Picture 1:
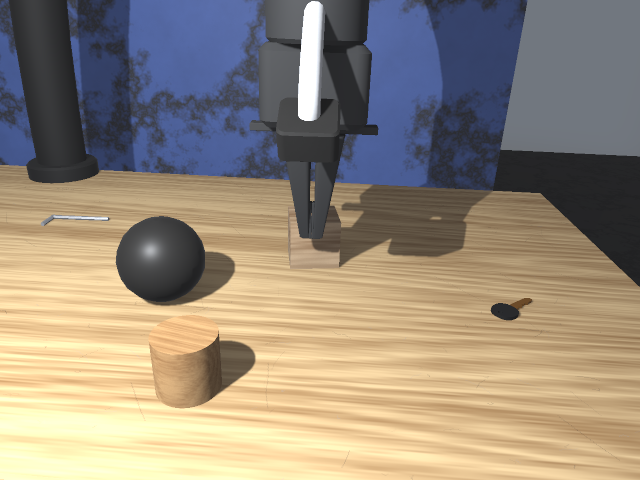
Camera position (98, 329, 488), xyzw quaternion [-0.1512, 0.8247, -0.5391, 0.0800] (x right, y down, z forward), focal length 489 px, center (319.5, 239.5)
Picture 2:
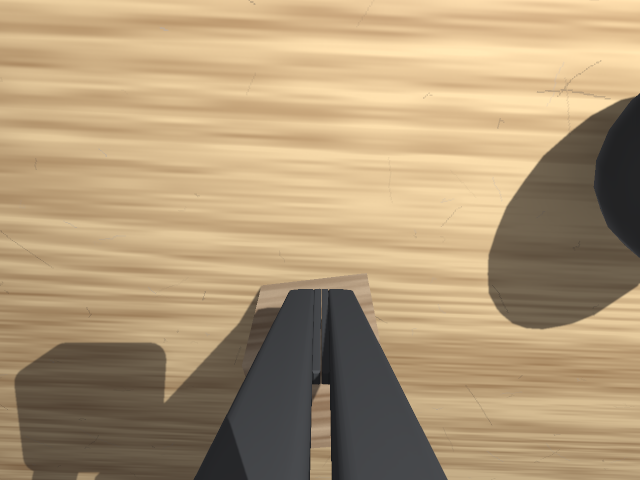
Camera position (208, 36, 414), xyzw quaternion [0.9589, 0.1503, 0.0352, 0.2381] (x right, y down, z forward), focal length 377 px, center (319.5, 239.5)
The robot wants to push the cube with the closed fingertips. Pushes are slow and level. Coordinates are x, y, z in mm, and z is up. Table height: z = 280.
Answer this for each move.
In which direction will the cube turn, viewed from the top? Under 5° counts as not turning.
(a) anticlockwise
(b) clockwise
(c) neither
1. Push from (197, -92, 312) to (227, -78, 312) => c
